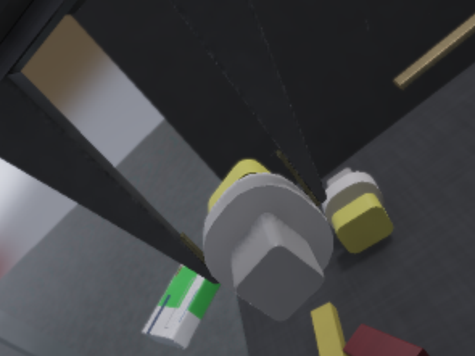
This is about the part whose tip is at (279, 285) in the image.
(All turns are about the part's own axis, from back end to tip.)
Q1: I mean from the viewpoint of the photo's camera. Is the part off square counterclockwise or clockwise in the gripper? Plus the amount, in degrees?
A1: Counterclockwise, 11°
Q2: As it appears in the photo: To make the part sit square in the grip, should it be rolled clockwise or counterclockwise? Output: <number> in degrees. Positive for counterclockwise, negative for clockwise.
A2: -11
